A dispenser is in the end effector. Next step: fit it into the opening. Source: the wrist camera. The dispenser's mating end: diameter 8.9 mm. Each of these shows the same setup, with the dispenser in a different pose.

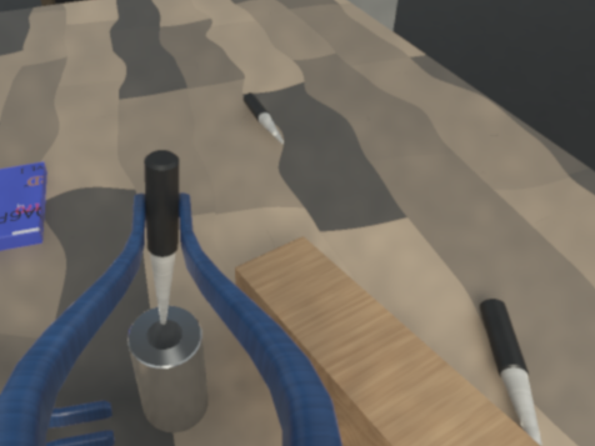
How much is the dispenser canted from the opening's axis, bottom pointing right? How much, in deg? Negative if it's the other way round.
-5.6
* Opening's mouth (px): [164, 334]
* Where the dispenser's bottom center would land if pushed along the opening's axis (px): [163, 326]

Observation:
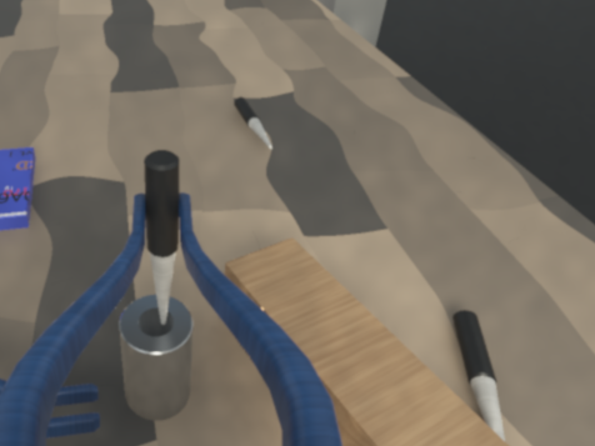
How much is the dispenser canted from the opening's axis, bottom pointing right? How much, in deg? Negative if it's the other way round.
0.0
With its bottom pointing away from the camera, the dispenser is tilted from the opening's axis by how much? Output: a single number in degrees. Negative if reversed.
0.0
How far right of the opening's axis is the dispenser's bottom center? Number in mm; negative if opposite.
2.6
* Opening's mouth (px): [156, 321]
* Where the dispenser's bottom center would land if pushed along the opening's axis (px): [163, 323]
